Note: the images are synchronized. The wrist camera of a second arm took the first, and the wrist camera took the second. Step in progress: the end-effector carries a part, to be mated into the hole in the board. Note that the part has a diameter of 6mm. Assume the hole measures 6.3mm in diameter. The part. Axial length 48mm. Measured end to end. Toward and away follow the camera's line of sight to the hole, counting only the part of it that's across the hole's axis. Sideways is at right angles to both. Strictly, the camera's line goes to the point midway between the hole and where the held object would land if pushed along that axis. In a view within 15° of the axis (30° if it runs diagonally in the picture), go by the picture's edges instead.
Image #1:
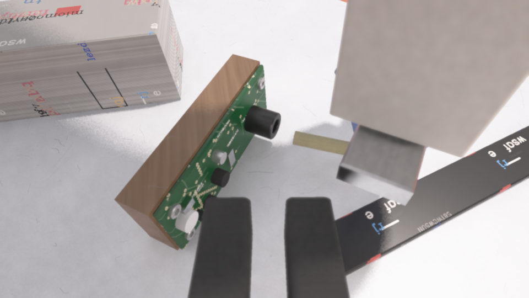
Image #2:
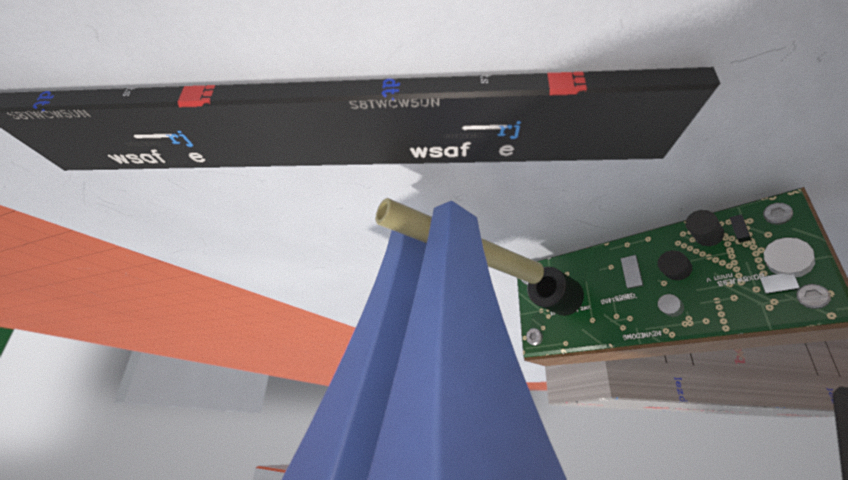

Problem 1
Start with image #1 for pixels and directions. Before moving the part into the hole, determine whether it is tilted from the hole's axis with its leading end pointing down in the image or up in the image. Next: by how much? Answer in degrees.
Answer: 7 degrees down

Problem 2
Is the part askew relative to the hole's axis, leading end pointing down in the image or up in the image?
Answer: down

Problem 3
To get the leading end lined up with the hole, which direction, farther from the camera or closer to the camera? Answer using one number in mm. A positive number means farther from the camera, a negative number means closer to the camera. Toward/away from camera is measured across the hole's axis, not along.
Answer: +1

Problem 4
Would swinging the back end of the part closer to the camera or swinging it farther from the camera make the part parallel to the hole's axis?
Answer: closer

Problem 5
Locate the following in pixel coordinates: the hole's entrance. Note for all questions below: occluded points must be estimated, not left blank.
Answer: [275, 126]

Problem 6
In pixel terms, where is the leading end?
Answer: [294, 137]

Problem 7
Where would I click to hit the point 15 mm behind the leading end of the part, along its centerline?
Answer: [329, 144]

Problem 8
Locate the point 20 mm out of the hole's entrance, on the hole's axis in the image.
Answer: [319, 141]

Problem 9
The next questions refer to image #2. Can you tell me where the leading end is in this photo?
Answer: [534, 272]

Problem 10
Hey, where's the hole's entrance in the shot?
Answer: [545, 285]

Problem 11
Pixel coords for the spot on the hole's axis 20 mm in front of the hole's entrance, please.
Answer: [506, 265]

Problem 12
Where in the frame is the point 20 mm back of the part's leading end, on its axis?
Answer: [481, 251]

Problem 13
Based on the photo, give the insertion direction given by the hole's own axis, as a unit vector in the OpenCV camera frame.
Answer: [0.69, 0.34, 0.64]

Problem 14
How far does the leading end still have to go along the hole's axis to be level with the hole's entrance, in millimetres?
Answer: 9 mm

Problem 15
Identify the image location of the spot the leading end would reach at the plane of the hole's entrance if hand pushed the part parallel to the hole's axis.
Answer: [551, 282]

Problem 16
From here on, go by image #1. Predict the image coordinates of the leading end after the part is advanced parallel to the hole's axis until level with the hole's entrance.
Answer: [274, 130]

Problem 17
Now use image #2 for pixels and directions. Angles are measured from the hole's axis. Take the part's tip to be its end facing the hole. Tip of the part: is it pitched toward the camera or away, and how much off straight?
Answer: Toward, 8°

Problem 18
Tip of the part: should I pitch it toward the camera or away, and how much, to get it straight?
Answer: Away, 8°
